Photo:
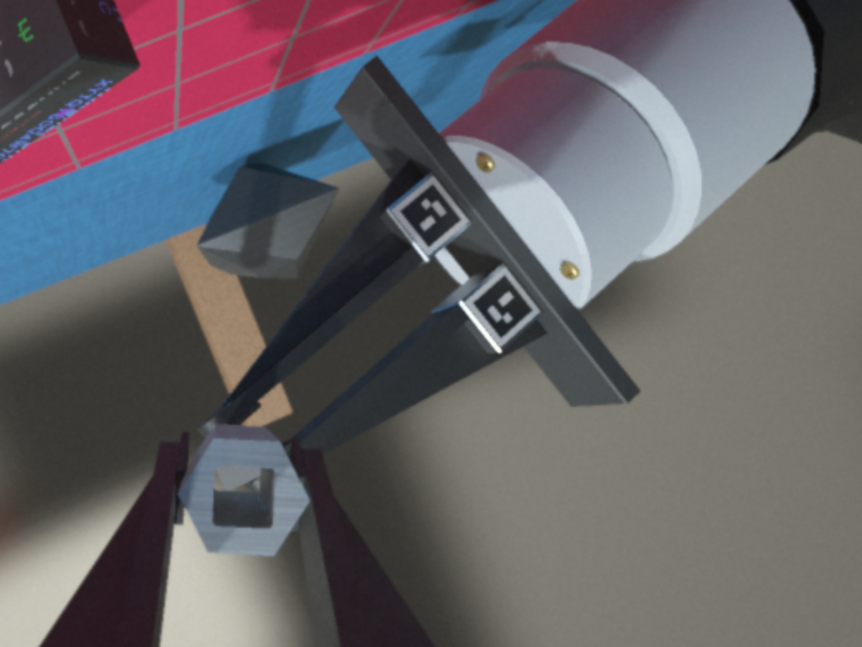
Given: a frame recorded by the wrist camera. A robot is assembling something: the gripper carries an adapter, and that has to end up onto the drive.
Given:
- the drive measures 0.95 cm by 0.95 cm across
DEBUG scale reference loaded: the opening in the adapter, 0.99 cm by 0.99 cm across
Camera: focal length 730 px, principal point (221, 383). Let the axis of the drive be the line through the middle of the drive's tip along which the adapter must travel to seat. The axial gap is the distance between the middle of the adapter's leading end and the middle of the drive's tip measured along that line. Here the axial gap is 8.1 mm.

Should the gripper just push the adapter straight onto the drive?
Not yet. Twist the adapter 28 deg anticlockwise, as seen from its back end. Then slide it straight on.
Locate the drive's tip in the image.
(236, 464)
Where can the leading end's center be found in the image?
(237, 468)
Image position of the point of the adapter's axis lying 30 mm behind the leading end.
(242, 489)
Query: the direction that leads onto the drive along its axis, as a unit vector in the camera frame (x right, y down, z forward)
[-0.01, 0.00, 1.00]
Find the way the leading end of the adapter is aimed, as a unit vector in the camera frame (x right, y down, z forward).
[-0.01, 0.00, 1.00]
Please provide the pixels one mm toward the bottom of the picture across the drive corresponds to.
4.4
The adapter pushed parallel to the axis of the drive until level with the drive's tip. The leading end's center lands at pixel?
(236, 464)
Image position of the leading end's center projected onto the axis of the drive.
(237, 468)
